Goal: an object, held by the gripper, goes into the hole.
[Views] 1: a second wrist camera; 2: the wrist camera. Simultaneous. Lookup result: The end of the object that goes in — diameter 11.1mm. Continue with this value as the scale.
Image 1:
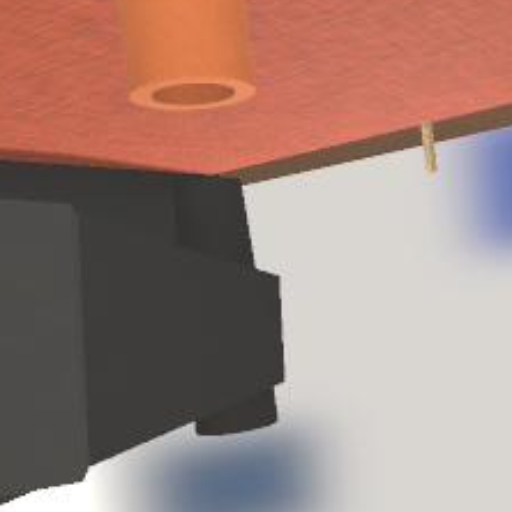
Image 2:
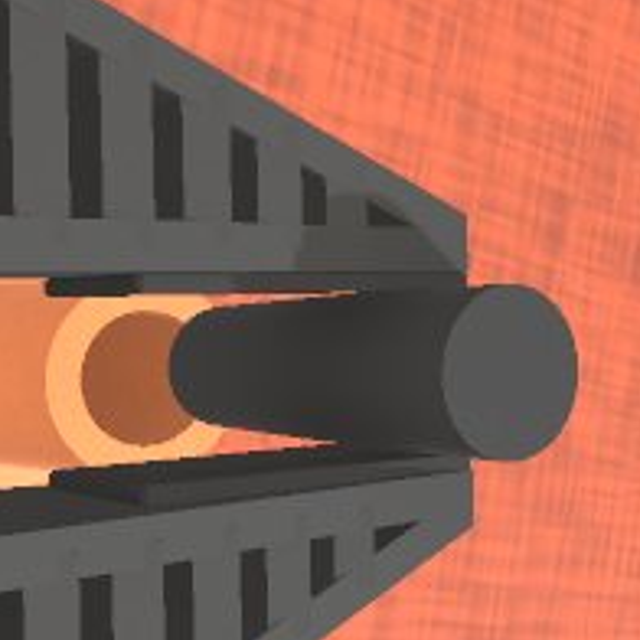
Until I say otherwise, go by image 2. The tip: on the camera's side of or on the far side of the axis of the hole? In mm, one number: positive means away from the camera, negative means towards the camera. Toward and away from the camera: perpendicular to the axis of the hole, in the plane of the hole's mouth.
-1
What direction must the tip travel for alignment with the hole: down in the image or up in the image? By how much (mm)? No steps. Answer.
1 mm down
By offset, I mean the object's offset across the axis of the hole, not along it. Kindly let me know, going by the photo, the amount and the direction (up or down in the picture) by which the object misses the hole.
Up, 1 mm
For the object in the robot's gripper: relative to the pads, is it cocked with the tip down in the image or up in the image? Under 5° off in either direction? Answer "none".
none
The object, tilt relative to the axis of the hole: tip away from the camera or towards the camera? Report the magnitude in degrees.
0.0°
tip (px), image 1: (206, 183)
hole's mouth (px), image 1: (193, 94)
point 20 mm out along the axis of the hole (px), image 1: (211, 233)
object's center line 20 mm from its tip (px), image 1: (224, 322)
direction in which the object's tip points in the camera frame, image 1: [-0.12, -0.99, -0.03]
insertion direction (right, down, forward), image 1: [-0.12, -0.99, -0.03]
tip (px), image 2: (224, 366)
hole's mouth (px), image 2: (147, 378)
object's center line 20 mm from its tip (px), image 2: (375, 369)
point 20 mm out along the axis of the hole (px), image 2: (278, 382)
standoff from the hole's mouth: 13 mm
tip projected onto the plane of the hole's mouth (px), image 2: (142, 364)
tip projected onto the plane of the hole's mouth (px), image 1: (195, 92)
